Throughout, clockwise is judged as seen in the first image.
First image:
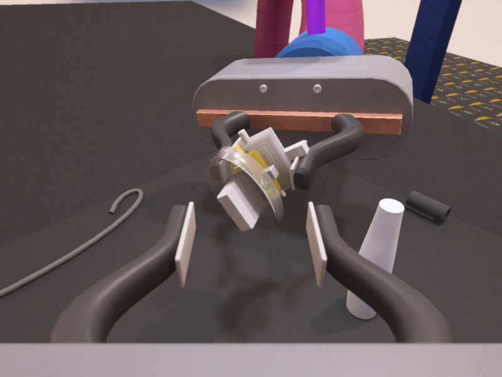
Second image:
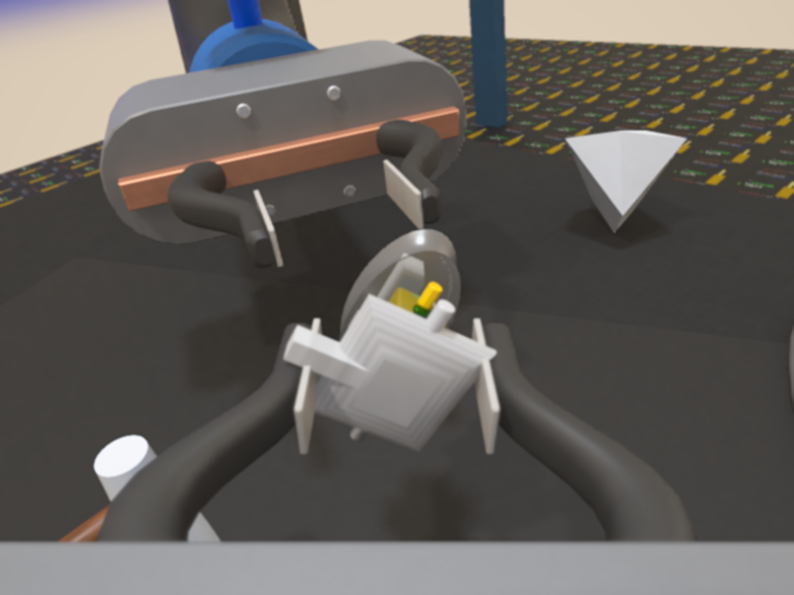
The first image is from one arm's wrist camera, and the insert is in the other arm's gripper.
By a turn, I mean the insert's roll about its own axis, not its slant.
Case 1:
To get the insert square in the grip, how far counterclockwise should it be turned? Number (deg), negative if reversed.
-28
